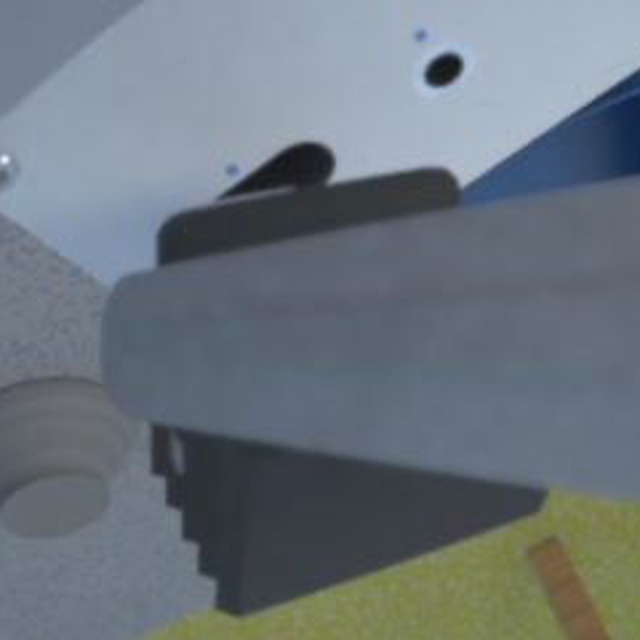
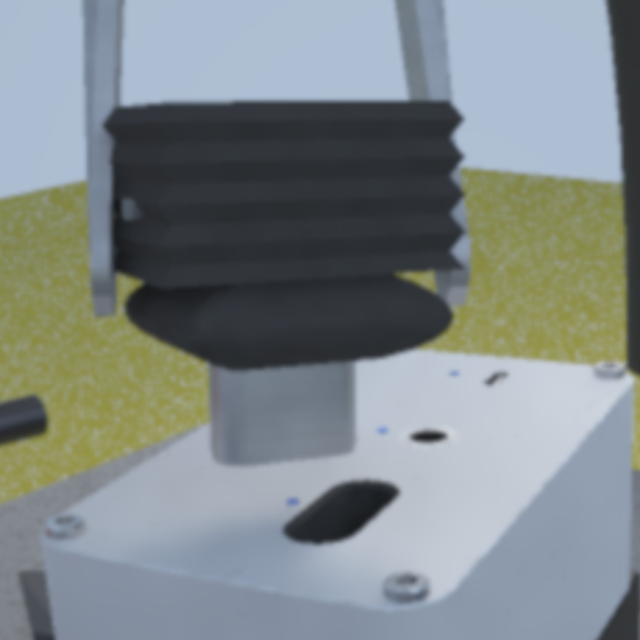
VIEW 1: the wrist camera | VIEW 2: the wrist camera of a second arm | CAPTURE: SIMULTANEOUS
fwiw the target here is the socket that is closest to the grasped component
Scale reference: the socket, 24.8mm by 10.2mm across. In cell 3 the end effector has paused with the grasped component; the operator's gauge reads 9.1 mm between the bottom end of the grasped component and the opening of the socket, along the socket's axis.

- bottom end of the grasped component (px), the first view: [238, 220]
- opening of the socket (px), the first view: [262, 198]
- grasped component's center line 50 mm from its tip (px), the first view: [403, 464]
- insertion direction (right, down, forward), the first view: [-0.33, -0.76, 0.57]
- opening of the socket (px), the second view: [342, 510]
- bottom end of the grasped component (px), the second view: [285, 455]
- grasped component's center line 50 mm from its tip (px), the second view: [278, 130]
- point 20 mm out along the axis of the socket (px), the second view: [336, 389]
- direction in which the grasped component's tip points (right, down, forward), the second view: [0.01, 0.99, 0.10]
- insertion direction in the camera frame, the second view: [0.03, 0.97, 0.24]
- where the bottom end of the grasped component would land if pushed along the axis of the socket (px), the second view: [288, 509]
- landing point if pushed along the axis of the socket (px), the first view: [221, 181]
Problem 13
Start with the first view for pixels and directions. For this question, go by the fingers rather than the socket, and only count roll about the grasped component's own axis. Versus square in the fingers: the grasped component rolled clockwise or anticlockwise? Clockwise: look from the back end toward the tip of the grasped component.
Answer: anticlockwise
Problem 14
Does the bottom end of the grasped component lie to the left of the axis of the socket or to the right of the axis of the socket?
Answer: left
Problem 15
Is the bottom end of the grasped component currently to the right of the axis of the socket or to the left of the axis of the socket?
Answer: left
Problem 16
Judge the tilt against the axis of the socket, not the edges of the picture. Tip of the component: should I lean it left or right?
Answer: Right.
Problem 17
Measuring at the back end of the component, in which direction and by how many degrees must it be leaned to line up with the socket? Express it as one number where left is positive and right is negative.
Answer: +7°
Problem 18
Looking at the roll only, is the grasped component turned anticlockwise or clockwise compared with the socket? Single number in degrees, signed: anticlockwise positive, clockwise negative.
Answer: -40
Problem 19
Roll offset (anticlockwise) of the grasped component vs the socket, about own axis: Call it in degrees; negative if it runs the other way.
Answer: -40
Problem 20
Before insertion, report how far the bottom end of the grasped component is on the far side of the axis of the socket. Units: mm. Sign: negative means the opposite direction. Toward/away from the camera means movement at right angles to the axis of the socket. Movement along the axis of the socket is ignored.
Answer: -7.3
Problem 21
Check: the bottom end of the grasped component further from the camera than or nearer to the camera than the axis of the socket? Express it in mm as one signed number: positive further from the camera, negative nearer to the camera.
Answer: -7.3
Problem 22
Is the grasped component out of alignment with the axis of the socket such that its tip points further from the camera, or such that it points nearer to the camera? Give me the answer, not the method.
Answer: further
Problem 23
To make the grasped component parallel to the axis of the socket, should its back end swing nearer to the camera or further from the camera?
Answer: further
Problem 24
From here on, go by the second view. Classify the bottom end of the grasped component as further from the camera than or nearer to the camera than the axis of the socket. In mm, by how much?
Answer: further, 1.7 mm
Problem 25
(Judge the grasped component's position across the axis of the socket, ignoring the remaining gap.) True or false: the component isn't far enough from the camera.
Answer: False
